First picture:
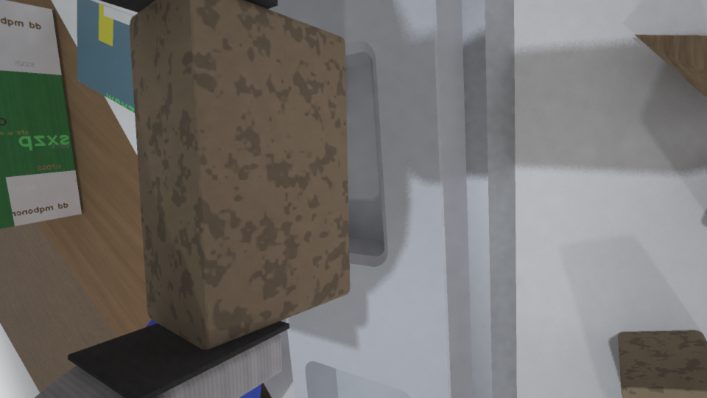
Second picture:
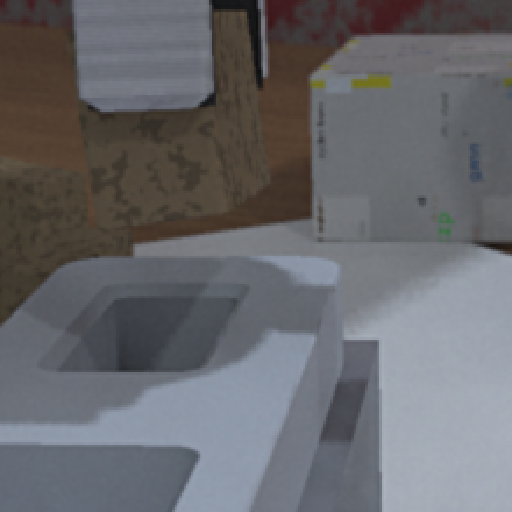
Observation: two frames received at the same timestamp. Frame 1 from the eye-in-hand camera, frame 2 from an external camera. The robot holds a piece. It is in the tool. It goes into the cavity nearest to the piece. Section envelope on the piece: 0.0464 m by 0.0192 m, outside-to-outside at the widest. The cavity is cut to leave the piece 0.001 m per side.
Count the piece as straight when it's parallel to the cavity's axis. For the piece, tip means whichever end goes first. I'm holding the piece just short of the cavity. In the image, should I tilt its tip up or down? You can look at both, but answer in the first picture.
Up

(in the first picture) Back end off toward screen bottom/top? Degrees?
Toward screen top, 7°

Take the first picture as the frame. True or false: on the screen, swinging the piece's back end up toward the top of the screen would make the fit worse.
True

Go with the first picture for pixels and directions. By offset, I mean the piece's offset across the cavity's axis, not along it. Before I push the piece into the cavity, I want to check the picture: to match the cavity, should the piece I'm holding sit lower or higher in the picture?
higher

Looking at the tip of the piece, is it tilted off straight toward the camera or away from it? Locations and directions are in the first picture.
Toward

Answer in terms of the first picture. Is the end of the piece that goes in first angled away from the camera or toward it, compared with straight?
toward

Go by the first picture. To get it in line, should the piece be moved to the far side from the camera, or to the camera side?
To the far side from the camera, 7 mm.

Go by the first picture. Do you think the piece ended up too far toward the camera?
Yes

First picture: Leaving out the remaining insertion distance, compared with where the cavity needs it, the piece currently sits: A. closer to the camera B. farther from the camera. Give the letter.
A
